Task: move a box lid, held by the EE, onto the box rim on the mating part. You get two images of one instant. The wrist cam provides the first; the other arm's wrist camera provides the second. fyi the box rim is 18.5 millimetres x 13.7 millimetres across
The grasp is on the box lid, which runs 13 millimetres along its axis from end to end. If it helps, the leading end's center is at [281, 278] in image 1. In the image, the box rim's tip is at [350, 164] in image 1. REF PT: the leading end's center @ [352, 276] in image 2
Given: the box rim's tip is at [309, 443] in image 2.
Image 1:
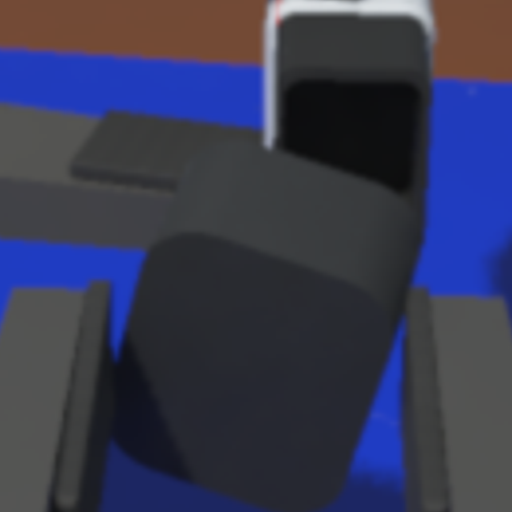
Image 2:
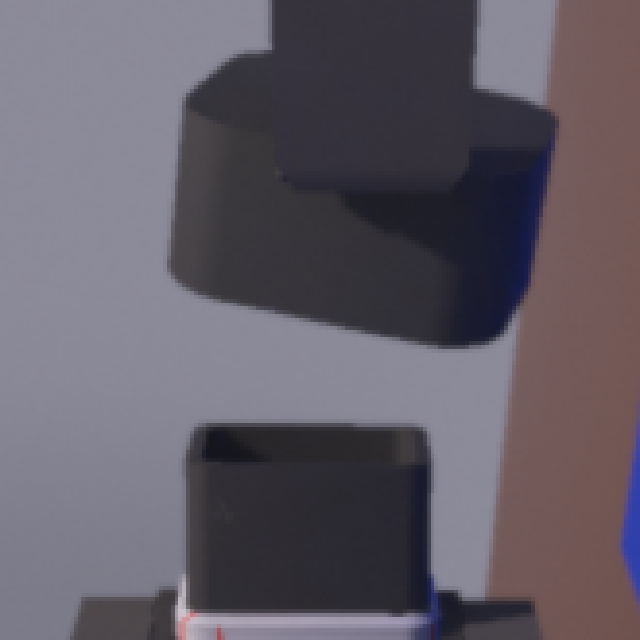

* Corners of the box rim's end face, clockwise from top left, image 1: [273, 66], [434, 69], [424, 258], [270, 255]
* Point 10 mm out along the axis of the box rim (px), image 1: [353, 221]
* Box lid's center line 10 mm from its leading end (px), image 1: [252, 355]
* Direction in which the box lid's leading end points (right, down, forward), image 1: [0.23, -0.49, 0.84]
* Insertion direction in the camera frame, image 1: [0.01, -0.40, 0.91]
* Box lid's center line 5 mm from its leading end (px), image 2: [361, 212]
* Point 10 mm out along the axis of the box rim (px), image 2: [310, 316]
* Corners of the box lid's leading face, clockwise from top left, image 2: [230, 200], [540, 265], [492, 362], [147, 287]
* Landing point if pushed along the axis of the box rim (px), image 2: [350, 462]
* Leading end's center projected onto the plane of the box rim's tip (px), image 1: [283, 195]
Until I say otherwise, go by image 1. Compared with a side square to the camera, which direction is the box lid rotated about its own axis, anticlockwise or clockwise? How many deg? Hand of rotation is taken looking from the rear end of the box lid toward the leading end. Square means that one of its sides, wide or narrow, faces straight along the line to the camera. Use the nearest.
Anticlockwise, 3°
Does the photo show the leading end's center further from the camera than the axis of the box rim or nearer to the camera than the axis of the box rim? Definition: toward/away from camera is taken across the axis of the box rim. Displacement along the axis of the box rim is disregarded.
Further
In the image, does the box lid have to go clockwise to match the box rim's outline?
No.
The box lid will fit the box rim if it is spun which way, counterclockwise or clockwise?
counterclockwise
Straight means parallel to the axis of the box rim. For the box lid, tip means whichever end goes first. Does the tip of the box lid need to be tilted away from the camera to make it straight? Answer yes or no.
yes
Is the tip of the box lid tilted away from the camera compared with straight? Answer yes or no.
no
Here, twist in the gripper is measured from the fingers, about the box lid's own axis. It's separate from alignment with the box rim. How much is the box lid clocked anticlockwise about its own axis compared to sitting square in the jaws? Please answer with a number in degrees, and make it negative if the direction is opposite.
-13
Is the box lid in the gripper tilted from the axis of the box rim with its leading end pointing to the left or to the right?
Right
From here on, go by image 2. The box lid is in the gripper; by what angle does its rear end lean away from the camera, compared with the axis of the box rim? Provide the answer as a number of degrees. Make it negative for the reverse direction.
-13
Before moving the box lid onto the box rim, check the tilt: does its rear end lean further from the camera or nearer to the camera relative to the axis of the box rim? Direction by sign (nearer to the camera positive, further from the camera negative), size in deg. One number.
13
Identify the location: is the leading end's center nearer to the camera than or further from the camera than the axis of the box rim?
Nearer
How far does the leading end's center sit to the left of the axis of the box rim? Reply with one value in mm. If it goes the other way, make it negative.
-3.1
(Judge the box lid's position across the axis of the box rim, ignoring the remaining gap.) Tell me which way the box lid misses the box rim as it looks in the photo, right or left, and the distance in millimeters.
Right, 3.1 millimeters
